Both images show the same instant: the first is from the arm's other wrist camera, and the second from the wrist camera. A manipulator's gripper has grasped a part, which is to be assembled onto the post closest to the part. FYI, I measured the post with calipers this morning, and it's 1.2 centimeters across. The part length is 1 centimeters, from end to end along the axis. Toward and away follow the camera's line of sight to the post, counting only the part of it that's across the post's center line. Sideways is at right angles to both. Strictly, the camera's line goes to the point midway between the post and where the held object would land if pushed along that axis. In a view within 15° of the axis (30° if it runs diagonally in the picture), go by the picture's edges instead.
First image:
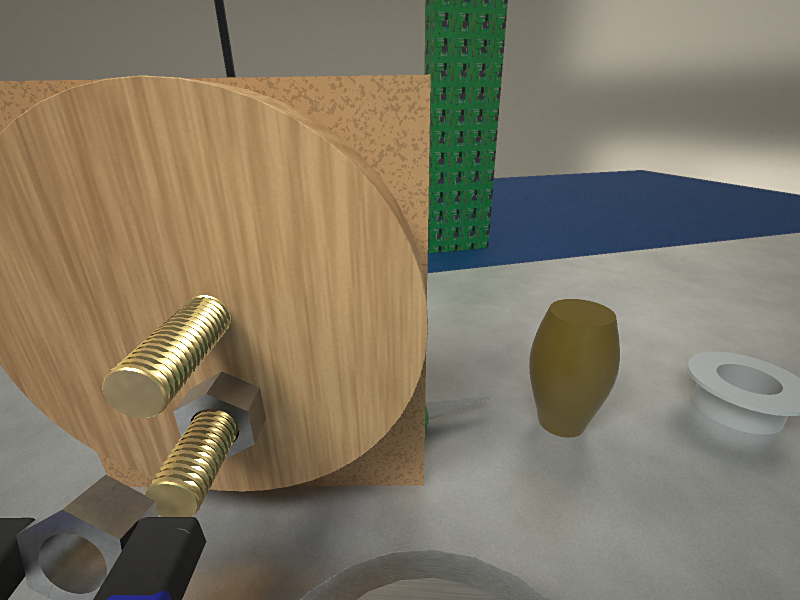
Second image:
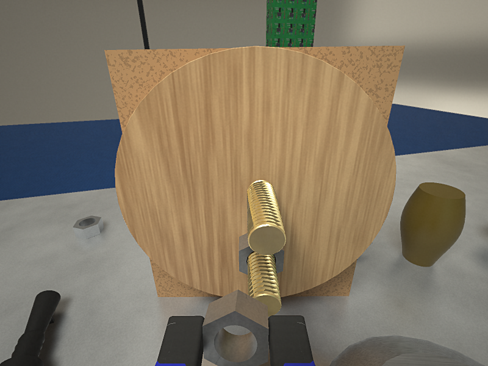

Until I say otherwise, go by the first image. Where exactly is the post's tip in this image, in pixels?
(171, 502)

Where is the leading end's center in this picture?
(114, 522)

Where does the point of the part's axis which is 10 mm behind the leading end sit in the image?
(73, 563)

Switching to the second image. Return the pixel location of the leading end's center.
(238, 318)

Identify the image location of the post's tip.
(265, 306)

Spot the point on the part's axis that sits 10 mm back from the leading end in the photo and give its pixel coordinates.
(235, 343)

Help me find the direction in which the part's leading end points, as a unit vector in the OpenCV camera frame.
[0.06, -0.20, 0.98]

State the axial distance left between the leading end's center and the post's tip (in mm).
4.6 mm

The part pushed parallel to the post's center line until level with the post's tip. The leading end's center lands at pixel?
(238, 306)

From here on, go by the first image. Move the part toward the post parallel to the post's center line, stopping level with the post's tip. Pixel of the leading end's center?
(128, 503)

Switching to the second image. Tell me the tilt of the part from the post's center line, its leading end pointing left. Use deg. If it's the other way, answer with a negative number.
-3

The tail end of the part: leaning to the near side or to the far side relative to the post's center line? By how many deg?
near side, 13°

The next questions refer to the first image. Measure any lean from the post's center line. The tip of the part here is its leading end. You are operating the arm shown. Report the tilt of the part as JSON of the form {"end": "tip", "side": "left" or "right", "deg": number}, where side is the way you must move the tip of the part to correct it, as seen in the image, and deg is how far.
{"end": "tip", "side": "left", "deg": 10}
